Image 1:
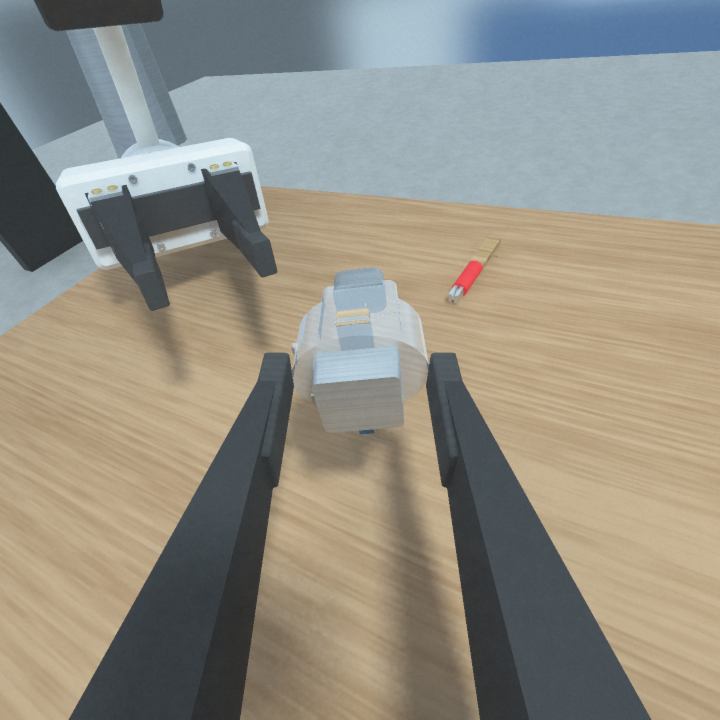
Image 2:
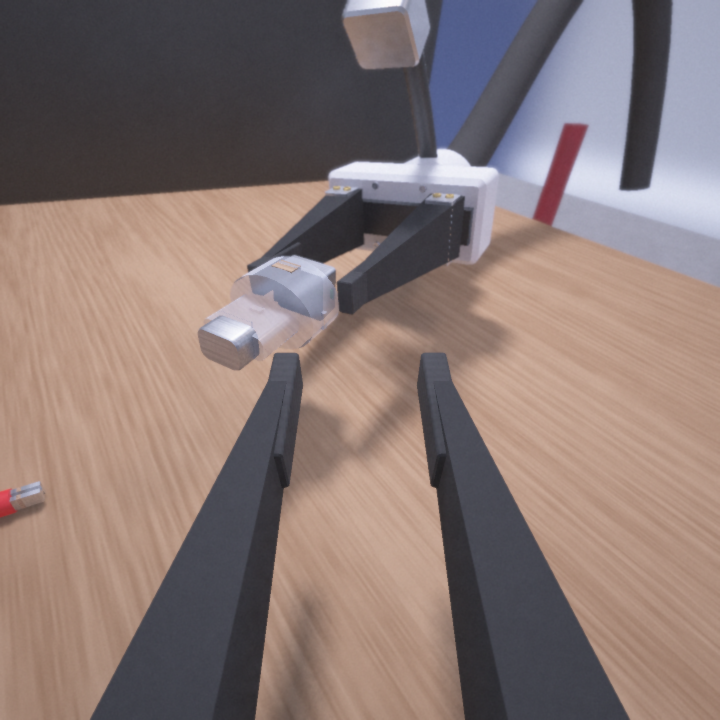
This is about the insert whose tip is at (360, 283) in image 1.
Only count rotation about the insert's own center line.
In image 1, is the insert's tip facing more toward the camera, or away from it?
away
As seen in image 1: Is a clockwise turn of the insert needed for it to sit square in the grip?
yes
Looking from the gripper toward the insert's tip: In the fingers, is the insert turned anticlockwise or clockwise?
anticlockwise
